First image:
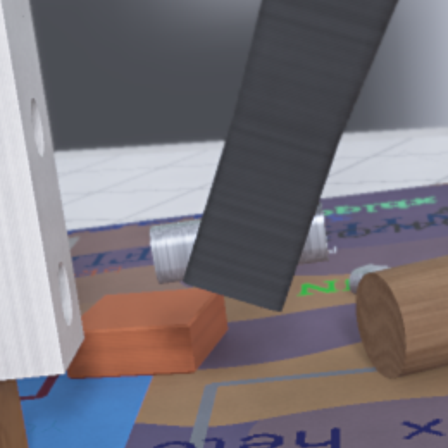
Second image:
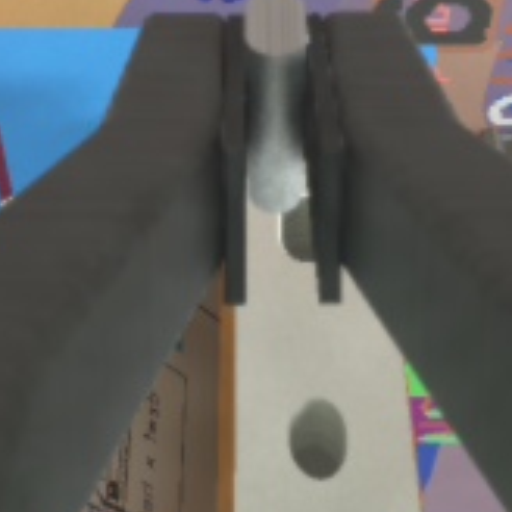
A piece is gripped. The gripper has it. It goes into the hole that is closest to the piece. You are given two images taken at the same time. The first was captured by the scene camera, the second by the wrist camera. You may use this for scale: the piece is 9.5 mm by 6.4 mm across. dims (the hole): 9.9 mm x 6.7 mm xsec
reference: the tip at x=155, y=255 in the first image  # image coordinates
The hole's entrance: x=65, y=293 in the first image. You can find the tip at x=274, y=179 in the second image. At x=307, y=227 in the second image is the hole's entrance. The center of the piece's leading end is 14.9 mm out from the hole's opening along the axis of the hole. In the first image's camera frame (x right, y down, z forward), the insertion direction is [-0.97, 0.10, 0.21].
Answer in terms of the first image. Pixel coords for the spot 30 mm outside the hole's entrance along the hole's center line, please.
x=249, y=272
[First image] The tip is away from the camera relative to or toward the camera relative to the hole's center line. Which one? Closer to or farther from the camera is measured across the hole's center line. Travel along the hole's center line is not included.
Away
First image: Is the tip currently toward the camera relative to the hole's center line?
No
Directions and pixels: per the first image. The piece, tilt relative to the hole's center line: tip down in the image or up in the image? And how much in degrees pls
Down, 1°
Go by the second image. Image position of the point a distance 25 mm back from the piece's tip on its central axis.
x=275, y=36
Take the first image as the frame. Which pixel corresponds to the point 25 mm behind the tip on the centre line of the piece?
x=310, y=233
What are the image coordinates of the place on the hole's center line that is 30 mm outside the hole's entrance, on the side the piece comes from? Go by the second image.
x=314, y=70
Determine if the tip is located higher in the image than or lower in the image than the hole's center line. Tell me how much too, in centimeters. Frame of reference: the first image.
Higher, 0.44 cm
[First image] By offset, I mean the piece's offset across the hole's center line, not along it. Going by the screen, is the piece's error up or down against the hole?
The error is up on the screen.
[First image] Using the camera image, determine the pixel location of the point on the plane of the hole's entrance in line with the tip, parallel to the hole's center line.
x=66, y=266
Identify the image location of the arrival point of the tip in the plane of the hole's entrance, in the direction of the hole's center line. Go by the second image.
x=273, y=251
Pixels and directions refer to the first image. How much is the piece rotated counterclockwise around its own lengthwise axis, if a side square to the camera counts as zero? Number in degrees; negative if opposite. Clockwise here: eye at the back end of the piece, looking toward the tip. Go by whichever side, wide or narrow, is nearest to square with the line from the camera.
12
